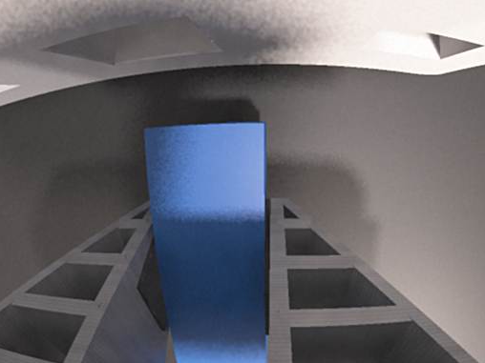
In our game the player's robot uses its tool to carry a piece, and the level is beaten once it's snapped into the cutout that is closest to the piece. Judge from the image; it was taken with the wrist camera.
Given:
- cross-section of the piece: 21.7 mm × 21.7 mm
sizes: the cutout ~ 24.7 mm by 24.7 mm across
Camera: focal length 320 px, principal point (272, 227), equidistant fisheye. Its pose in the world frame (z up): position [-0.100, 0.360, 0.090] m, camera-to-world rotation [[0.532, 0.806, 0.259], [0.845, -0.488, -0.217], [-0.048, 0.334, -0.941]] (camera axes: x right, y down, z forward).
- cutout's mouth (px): (140, 46)
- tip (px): (212, 123)
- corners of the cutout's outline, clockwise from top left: (42, 49), (184, 17), (221, 51), (115, 64)
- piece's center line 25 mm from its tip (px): (217, 236)
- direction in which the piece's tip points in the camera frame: [0.00, -0.94, -0.33]
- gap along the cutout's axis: 15 mm
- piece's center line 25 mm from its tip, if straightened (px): (217, 236)
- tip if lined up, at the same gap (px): (141, 129)
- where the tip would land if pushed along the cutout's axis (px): (212, 51)

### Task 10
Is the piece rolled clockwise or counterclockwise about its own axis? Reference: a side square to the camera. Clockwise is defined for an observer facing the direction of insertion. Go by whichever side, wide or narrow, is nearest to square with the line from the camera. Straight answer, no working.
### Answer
counterclockwise

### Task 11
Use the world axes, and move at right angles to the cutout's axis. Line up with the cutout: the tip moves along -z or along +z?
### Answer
+z

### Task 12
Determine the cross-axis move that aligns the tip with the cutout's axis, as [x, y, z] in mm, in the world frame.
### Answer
[-5.6, -8.9, 12.1]

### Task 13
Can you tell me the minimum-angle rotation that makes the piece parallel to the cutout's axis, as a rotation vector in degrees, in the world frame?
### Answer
[0, 0, 0]

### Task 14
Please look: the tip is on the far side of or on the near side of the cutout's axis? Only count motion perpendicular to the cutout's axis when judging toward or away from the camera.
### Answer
far side

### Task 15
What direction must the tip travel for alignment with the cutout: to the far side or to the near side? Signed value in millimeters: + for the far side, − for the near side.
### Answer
-8

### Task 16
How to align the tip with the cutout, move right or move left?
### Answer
left
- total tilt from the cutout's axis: 0°
